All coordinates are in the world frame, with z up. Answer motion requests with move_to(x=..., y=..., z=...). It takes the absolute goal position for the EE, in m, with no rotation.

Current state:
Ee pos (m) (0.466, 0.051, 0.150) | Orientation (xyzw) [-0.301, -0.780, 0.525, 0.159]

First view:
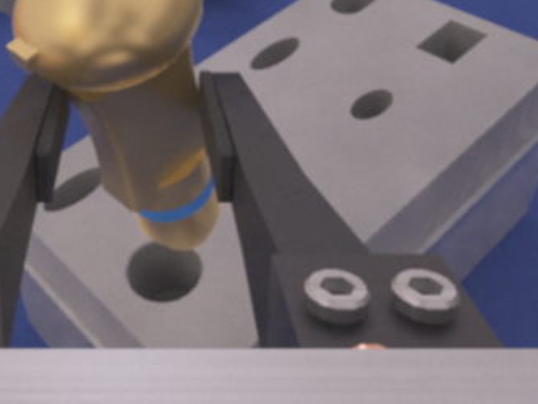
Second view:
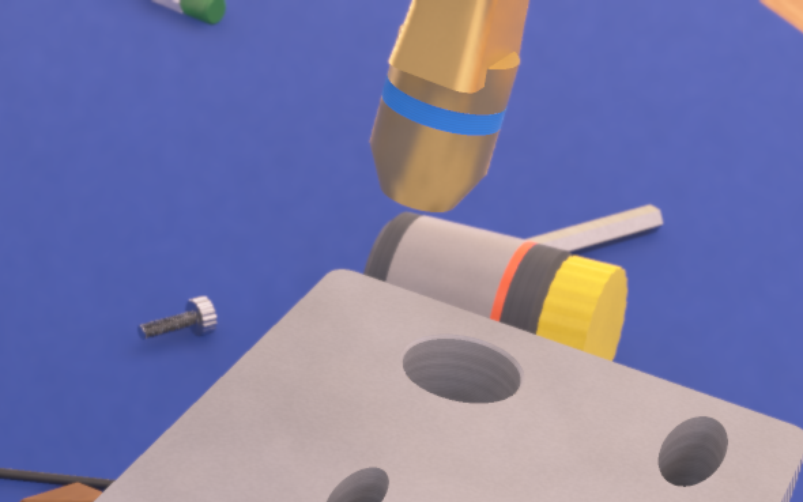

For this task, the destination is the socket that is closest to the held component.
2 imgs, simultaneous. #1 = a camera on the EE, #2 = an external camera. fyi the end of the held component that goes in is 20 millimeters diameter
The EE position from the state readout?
(0.466, 0.051, 0.150)
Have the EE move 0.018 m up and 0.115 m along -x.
move_to(x=0.351, y=0.051, z=0.168)
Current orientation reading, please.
[-0.301, -0.780, 0.525, 0.159]
